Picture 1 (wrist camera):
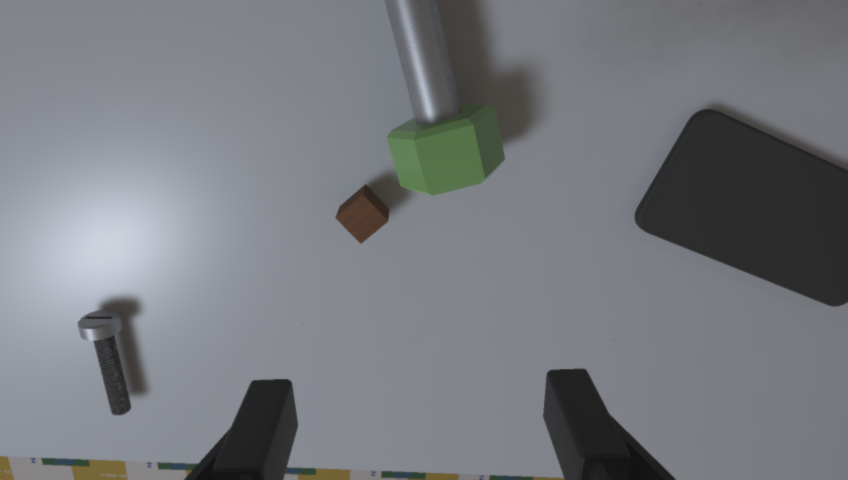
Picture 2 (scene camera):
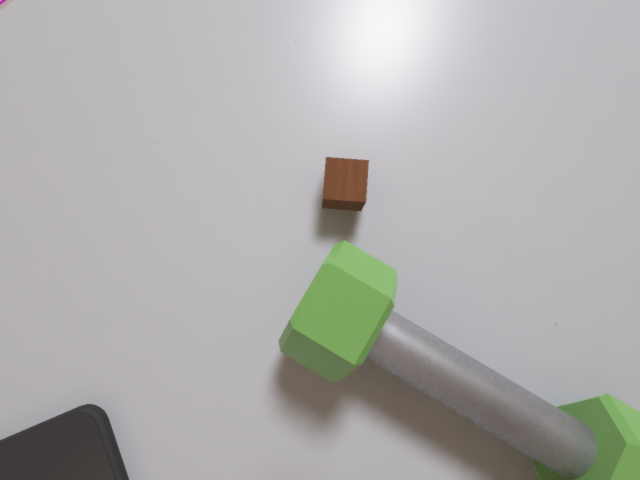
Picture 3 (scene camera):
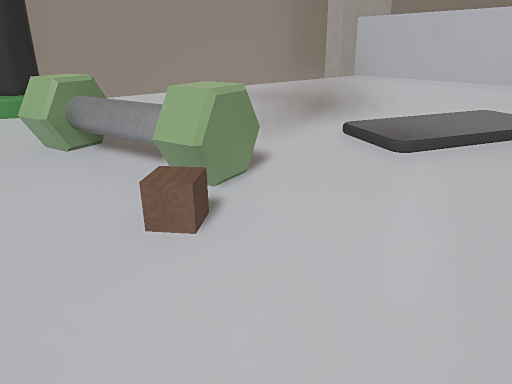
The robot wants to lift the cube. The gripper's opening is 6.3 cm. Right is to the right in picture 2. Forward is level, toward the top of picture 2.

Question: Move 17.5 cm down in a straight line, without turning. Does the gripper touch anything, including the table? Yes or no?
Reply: Yes
